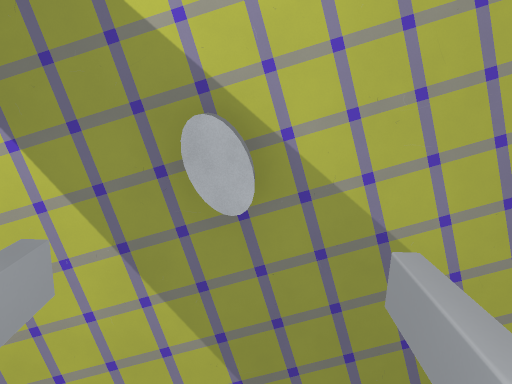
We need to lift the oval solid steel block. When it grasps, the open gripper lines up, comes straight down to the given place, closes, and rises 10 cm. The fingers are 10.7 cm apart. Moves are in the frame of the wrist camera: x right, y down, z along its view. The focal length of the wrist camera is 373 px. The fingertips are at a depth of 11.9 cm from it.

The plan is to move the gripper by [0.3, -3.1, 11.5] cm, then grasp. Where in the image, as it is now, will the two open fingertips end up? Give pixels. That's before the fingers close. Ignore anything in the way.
[156, 181] and [327, 187]

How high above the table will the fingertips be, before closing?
0.9 cm

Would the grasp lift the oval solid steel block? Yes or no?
Yes

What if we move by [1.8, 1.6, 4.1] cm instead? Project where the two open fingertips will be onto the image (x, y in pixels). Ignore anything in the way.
[146, 285] and [396, 293]

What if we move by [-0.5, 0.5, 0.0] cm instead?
[35, 284] and [371, 296]

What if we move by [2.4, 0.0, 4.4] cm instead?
[161, 247] and [406, 256]

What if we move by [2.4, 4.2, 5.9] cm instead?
[170, 331] and [394, 338]
